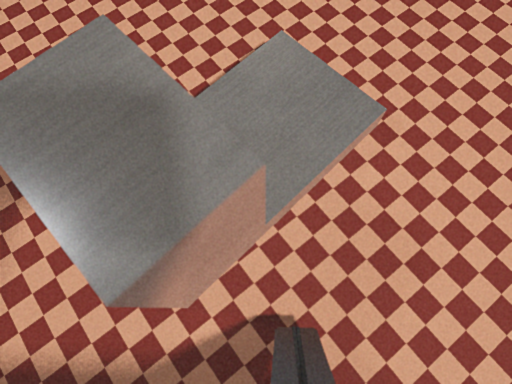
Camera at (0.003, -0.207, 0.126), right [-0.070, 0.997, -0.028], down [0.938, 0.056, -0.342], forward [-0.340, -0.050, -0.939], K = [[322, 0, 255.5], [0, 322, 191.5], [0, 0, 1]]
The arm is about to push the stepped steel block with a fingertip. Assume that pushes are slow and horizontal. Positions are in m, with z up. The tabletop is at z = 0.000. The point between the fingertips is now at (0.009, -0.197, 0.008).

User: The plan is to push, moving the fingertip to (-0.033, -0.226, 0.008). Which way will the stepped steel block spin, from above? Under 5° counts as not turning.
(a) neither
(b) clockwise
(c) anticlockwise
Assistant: a
